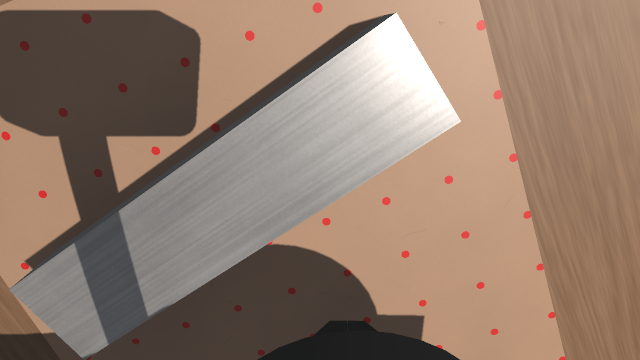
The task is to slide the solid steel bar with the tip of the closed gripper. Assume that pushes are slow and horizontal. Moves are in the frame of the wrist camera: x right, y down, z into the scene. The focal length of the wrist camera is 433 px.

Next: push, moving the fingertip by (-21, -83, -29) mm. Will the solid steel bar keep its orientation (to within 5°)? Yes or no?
No
